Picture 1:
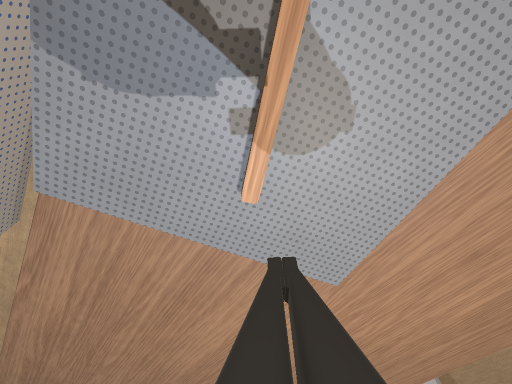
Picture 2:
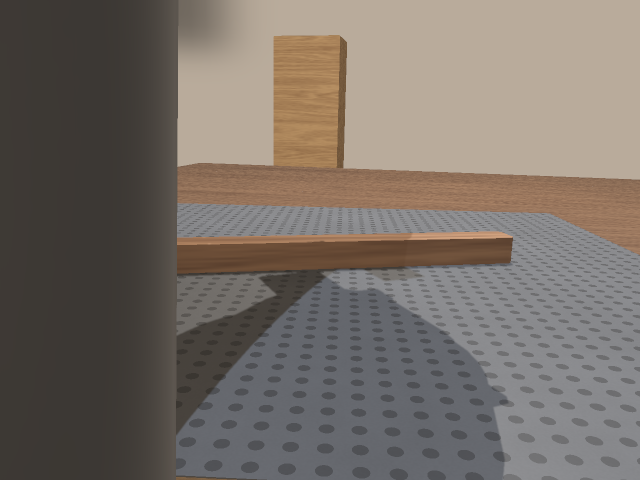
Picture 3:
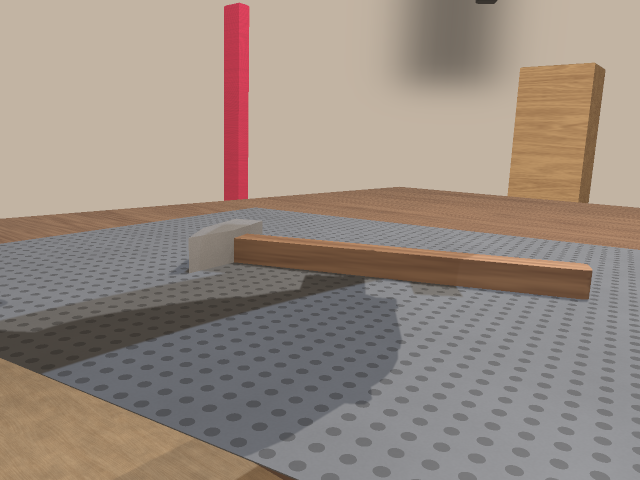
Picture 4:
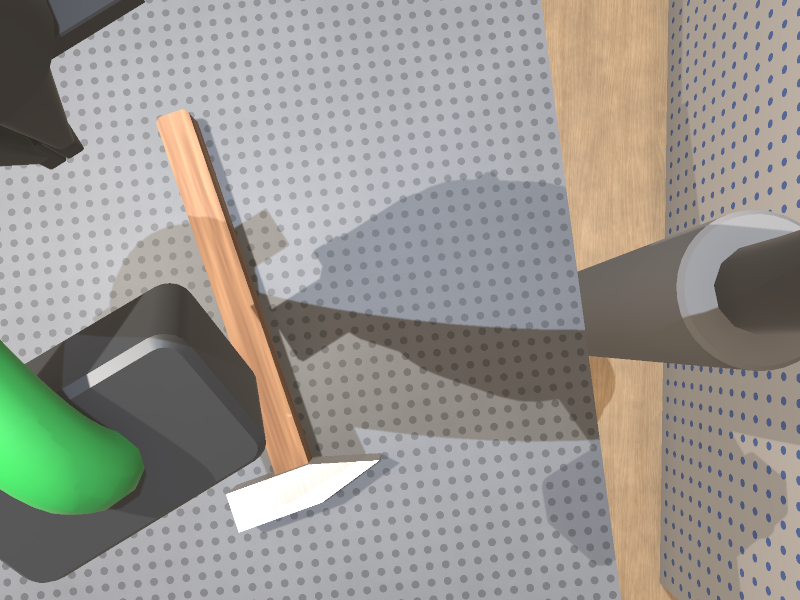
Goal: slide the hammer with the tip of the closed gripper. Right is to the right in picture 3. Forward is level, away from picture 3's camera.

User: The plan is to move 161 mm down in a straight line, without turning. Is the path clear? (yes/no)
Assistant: no
